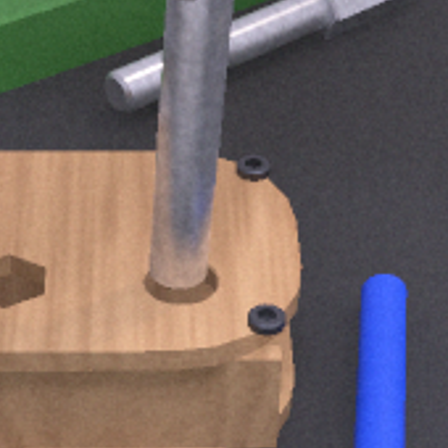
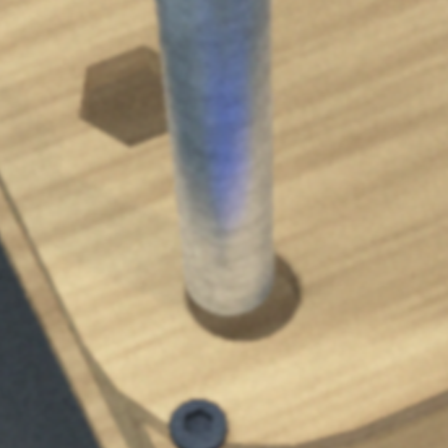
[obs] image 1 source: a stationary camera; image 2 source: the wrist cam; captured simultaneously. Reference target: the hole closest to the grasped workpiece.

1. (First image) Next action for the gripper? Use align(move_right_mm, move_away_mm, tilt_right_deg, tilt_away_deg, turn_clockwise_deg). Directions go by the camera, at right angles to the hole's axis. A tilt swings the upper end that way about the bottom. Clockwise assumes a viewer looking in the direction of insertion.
align(0.5, 1.0, -4, 2, 0)
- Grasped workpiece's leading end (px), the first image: (177,274)
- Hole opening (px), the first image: (181,280)
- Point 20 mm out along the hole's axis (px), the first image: (181,154)
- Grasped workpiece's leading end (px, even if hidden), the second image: (229,279)
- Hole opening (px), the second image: (243,290)
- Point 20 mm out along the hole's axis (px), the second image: (240,149)
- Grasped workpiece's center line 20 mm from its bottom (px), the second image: (222,151)
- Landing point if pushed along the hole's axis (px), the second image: (230,290)
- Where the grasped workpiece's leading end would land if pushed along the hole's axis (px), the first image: (177,284)
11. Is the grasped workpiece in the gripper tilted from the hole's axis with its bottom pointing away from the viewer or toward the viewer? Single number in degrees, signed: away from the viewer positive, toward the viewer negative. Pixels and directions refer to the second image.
+4
